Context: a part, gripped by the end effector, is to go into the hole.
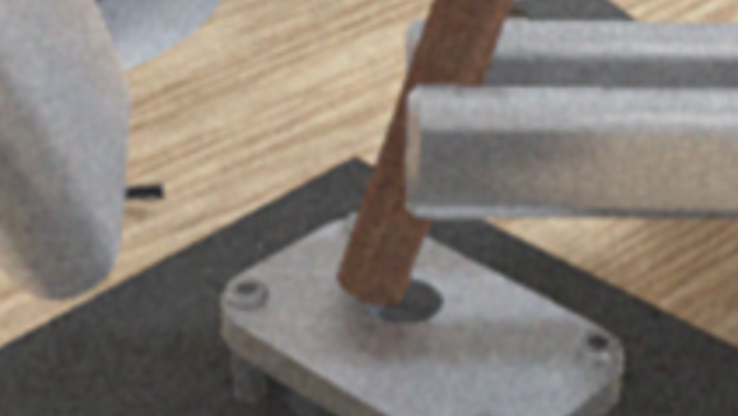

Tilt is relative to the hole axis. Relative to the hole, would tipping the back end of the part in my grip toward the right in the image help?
No
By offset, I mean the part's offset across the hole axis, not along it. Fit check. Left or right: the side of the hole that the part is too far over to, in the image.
Left
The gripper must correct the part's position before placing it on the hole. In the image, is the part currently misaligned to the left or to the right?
To the left
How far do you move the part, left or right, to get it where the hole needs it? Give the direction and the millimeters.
6 mm right
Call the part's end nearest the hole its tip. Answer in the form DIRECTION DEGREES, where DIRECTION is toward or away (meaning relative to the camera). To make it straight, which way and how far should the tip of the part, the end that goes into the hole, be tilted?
away 7
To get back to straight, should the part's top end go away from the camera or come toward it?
Toward
